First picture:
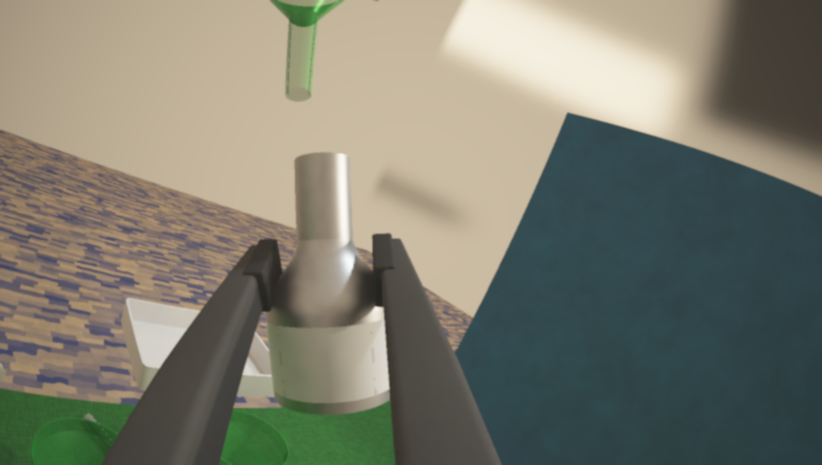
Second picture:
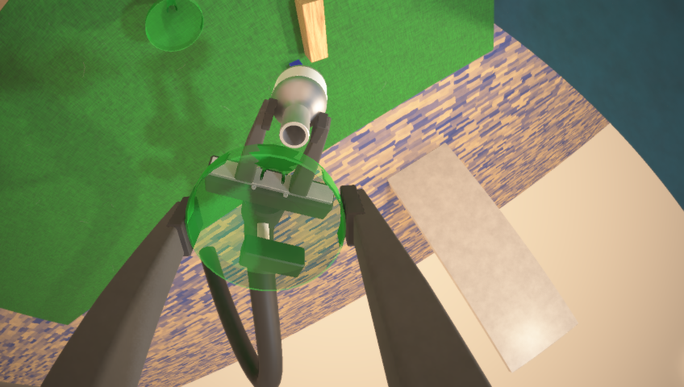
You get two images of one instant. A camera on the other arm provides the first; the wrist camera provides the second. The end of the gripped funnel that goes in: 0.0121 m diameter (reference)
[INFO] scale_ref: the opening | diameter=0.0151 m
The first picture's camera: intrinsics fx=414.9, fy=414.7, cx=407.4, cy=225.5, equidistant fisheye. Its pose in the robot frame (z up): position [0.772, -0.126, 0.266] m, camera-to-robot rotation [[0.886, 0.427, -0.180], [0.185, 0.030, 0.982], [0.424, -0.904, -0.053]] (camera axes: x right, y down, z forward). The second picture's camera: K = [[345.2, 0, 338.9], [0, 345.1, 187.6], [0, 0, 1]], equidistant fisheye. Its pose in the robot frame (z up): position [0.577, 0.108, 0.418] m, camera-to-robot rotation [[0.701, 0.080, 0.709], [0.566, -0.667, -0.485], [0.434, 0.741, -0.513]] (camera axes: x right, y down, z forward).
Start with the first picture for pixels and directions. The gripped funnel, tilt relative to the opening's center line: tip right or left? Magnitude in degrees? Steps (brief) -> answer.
Tip at (298,94)
30 mm back along its center line: (302,33)
If it were straight, that would be at (300,25)
The difference has a component of 1.8 px right
At about 2.51 px/mm, that's 1.8 / 2.51 = 0.7 mm
Its rear end leans asin(0.7 / 30) = 1° that way, so its tip points left
So: 1° left

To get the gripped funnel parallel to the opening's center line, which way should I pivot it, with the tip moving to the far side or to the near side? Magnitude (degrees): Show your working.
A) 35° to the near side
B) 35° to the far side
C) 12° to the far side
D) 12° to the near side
Tip at (298,94)
30 mm back along its center line: (302,33)
If it were straight, that would be at (300,25)
The difference has a component of 7.5 px to the far side
At about 1.21 px/mm, that's 7.5 / 1.21 = 6.2 mm
Its rear end leans asin(6.2 / 30) = 12° that way, so its tip points to the near side
So: C

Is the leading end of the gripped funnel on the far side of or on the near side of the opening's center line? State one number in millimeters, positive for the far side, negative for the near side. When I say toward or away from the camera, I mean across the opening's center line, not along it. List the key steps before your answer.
The first picture: tip at (298,94), opening at (322,158)
The second picture: tip at (277,150), opening at (294,135)
Let g be the gap along the axis, d the offset away from the first picture's camera, and s the offset to the right in the first picture
s ≈ -8.6 mm
In the first picture it looks 23.8 mm out along the axis: 0.98 g - 0.21 d - 0.01 s = 23.8
In the second picture it looks 9.9 mm out along the axis: 0.49 g - 0.87 d = 9.9
Solving: g = 24.7 mm, d = 2.6 mm
So: +2.6

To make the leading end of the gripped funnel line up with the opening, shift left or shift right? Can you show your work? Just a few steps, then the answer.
Tip at (298,94), opening at (322,158)
Gap along the axis ≈ 24.9 mm
Pushed straight in, it lands at (298,160)
Its miss has a component of 24.2 px left
Scale that way ≈ 2.82 px/mm
Offset = 24.2 / 2.82 = 8.6 mm
So: Right
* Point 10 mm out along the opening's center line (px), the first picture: (321,130)
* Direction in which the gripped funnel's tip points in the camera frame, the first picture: [0.07, 0.97, -0.24]
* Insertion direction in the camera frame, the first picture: [0.05, 1.00, -0.04]
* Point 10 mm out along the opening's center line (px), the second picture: (293,143)
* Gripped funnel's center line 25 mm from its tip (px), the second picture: (274,167)
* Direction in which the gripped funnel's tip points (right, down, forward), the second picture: [-0.11, -0.44, 0.89]
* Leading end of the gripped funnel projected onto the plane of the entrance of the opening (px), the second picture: (281,130)

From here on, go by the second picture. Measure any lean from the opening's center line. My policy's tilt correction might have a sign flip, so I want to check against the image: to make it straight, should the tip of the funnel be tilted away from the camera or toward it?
The tip should be tilted toward the camera.

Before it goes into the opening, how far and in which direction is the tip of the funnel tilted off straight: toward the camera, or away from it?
12° away from the camera
